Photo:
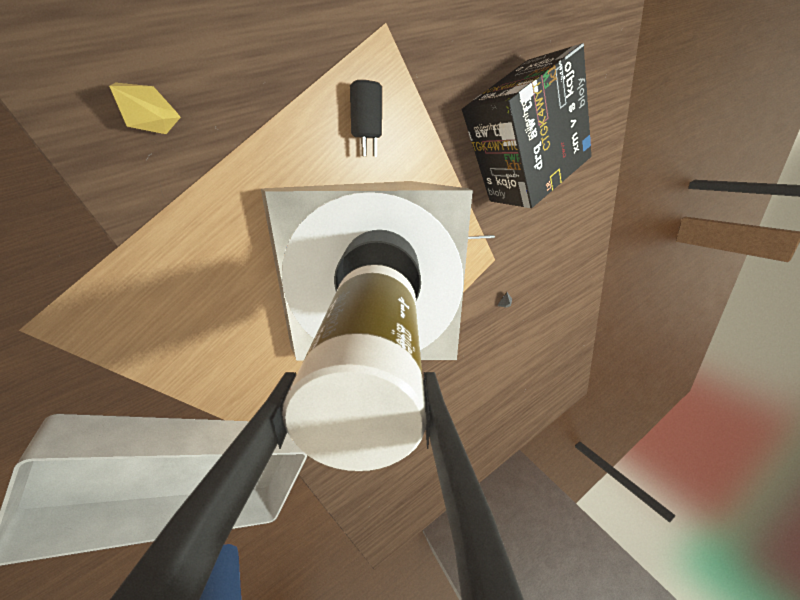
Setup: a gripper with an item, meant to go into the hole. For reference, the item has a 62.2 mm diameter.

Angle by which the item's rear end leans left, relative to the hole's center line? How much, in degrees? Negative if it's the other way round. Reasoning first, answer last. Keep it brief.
Leading end at (376, 301)
50 mm back along its center line: (370, 335)
If it were straight, that would be at (370, 335)
The difference has a component of 0.5 px left
At about 1.56 px/mm, that's 0.5 / 1.56 = 0.3 mm
Its rear end leans asin(0.3 / 50) = 0° that way
So: 0
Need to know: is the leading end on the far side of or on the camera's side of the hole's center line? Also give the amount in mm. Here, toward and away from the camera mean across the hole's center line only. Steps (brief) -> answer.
Leading end at (376, 301), hole at (377, 283)
Gap along the axis ≈ 25.2 mm
Pushed straight in, it lands at (378, 288)
Its miss has a component of 5.0 px away from the camera
Scale that way ≈ 1.07 px/mm
Offset = 5.0 / 1.07 = 4.7 mm
So: Far side, 4.7 mm
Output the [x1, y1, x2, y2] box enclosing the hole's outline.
[335, 243, 419, 319]
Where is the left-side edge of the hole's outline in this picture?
(336, 276)
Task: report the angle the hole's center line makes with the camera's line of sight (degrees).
23°
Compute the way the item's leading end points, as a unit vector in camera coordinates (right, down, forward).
[0.01, -0.43, 0.90]
